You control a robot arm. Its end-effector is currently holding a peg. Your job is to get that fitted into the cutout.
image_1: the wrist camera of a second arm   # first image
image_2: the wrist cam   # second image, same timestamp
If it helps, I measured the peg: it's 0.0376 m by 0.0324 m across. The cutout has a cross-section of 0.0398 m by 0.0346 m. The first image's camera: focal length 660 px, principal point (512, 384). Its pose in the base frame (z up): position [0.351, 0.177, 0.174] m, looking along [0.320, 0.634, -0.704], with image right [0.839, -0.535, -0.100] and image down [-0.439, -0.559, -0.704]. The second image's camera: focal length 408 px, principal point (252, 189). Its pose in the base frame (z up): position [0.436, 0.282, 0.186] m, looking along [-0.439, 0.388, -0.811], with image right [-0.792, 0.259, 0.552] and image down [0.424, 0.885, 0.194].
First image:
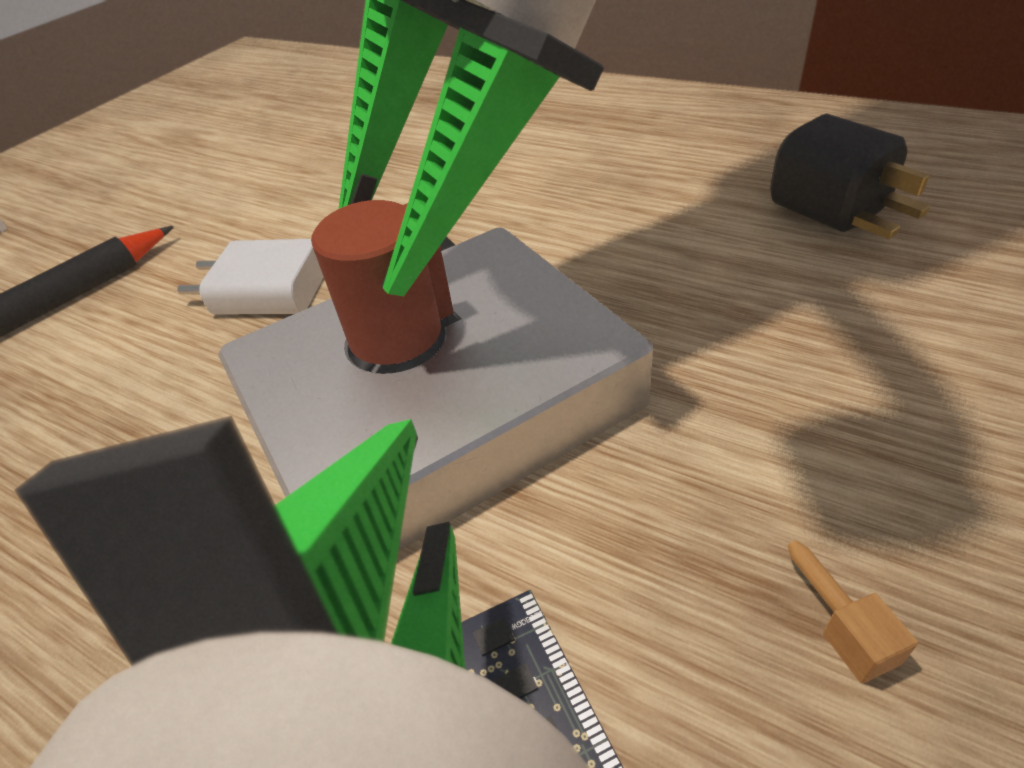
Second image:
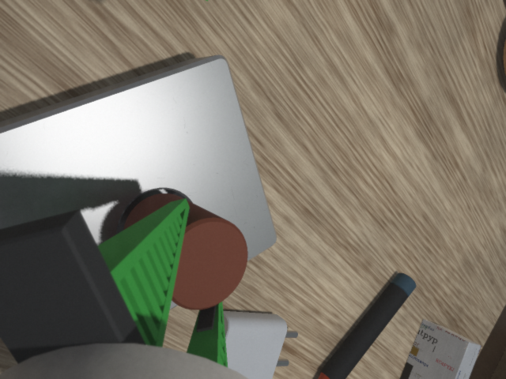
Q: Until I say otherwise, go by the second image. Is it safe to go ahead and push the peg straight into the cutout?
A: Yes. It's lined up and straight, so push it straight in.
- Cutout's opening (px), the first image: (395, 337)
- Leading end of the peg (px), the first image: (395, 334)
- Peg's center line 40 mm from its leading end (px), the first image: (366, 235)
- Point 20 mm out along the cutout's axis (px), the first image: (382, 291)
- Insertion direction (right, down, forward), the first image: [0.10, 0.70, 0.70]
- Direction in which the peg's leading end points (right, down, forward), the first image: [0.10, 0.70, 0.71]
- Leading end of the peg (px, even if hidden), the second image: (161, 230)
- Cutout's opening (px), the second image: (160, 229)
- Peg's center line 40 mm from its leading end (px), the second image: (204, 262)
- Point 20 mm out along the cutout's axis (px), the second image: (179, 243)
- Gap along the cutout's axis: 0.13 cm
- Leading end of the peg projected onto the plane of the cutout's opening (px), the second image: (159, 229)
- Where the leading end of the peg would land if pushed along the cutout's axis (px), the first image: (396, 337)
